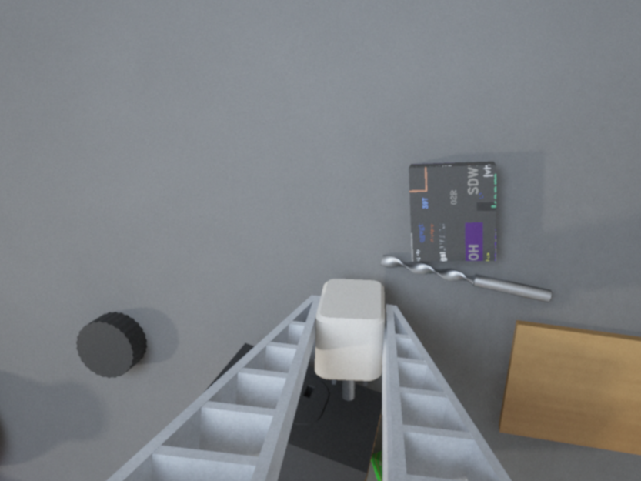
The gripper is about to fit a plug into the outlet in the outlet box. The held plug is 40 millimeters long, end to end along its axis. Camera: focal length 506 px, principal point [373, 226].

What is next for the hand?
Tilt the plug's tail end 15° to the right, pivoting on its tip. Roll it 8° clockwise, as seen from its tail end. Shift the plug 22 mm to the left and 7 mm nearer to the camera. Then slide it straight in.
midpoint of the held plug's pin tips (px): [349, 388]
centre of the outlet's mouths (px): [290, 392]
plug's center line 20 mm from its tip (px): [350, 344]
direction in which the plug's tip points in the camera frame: [-0.04, 0.96, 0.29]
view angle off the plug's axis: 55°
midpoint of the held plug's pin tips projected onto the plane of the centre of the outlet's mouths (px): [345, 399]
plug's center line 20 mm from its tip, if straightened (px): [364, 346]
